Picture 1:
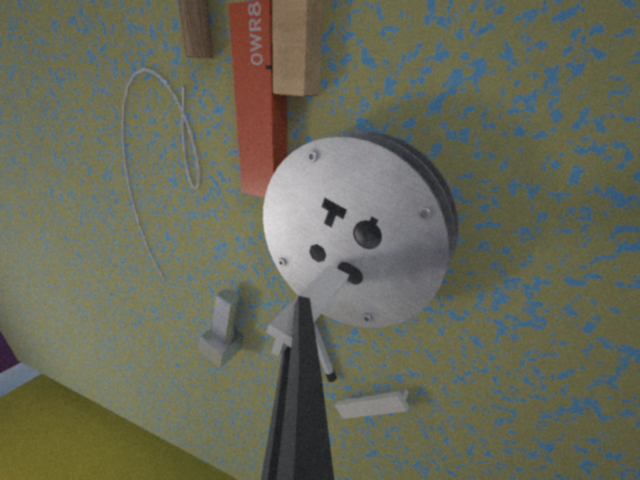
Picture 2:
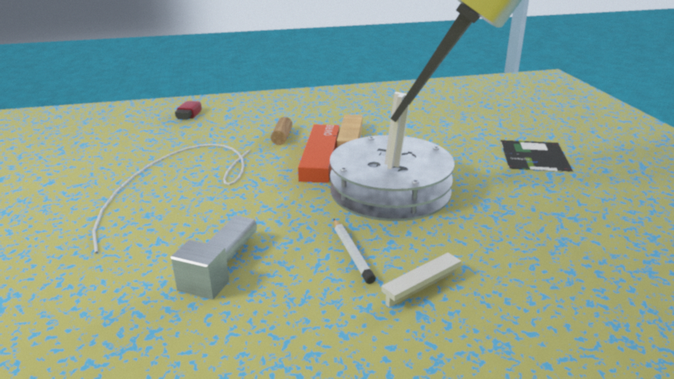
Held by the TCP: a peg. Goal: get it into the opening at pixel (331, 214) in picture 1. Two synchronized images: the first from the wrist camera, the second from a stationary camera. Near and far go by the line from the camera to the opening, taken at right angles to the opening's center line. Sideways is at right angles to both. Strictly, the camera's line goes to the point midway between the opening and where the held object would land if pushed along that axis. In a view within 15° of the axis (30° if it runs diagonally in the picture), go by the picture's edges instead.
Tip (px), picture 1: (335, 278)
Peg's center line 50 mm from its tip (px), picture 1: (298, 320)
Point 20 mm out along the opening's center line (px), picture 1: (314, 225)
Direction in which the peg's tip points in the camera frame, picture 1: [0.41, -0.31, 0.86]
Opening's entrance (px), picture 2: (383, 152)
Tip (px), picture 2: (391, 166)
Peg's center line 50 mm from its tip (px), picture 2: (398, 115)
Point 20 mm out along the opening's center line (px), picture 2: (384, 134)
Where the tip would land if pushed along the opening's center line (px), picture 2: (390, 170)
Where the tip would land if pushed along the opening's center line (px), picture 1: (338, 275)
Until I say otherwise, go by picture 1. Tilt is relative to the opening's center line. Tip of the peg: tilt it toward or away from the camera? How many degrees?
Toward, 7°
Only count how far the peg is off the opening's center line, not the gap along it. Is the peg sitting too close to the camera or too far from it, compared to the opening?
Too far
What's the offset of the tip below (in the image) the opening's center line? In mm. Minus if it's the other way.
+32.3
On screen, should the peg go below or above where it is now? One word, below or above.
above
